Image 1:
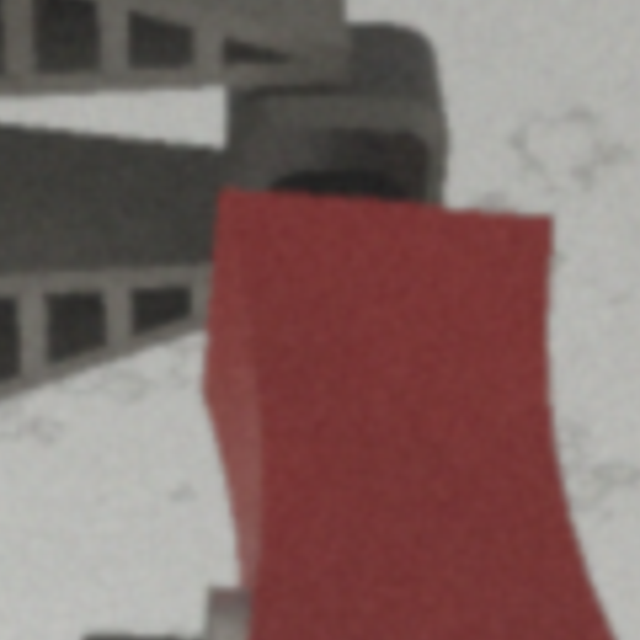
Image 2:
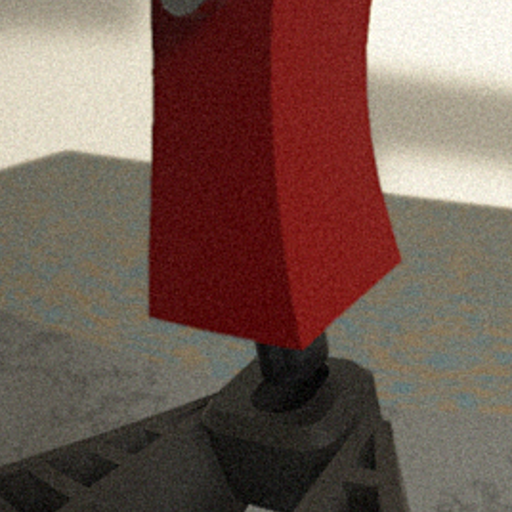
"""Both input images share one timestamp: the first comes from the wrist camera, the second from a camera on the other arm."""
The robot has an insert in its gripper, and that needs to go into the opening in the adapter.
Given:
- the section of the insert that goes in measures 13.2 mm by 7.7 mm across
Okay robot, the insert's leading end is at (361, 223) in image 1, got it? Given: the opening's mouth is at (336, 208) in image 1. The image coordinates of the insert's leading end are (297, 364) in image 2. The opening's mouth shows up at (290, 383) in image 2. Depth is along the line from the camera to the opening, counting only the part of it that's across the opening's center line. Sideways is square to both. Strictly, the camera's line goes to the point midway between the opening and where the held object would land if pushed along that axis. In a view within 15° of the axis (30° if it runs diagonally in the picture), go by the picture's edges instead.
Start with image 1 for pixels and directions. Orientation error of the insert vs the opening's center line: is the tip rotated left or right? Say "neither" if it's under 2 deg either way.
neither
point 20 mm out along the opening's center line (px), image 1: (345, 347)
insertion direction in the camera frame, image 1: [0.09, -0.51, 0.86]
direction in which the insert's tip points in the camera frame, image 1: [0.07, -0.52, 0.85]
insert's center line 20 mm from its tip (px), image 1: (376, 366)
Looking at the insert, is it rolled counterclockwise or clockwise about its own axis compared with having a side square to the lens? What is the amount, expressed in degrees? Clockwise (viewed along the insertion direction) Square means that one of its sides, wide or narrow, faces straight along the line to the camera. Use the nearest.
11.5 deg clockwise
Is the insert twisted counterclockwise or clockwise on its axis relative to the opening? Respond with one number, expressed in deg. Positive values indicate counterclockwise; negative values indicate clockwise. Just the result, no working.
-3.6
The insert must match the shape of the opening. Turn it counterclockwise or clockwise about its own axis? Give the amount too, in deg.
3.6 deg counterclockwise
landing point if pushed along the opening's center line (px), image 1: (360, 211)
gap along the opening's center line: 2 mm
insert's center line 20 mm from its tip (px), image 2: (274, 233)
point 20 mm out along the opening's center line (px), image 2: (263, 252)
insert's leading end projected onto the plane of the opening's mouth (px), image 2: (299, 375)
